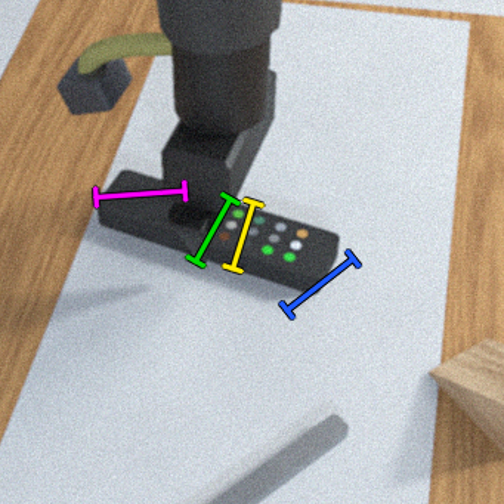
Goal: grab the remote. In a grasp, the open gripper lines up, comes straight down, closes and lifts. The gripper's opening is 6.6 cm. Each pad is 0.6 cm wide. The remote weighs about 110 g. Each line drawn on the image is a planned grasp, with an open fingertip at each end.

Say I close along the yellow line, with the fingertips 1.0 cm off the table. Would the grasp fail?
No
